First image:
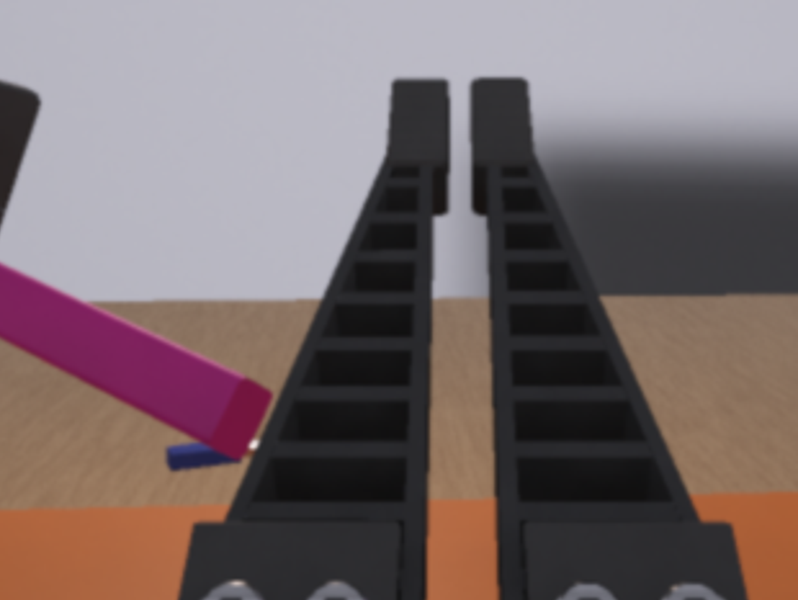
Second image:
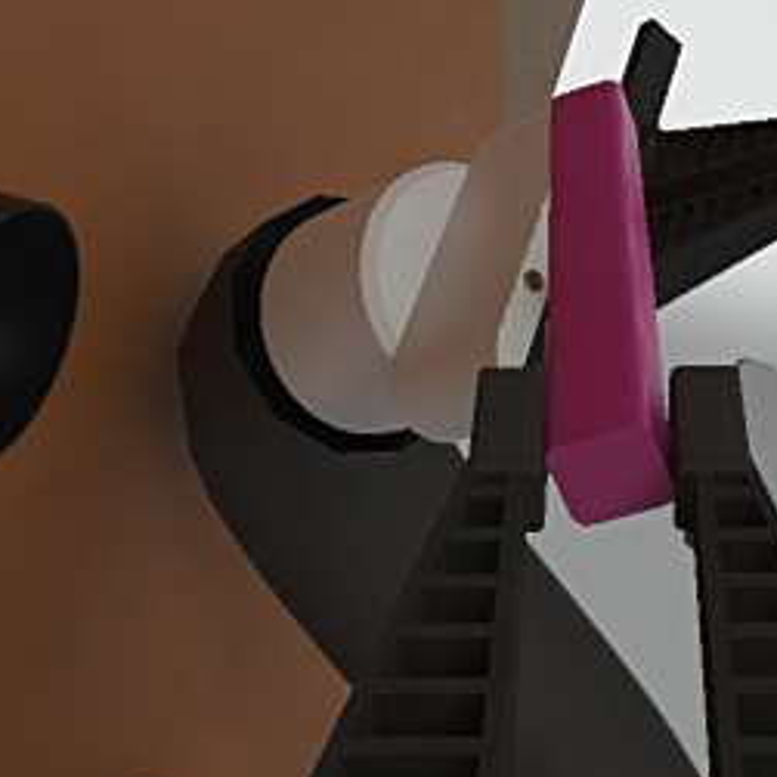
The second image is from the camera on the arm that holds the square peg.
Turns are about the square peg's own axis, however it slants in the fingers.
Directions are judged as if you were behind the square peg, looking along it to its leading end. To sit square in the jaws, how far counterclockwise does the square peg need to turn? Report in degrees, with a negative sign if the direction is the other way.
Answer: -18
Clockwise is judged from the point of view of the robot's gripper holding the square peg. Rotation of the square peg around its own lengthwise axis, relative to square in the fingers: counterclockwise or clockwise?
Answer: Counterclockwise
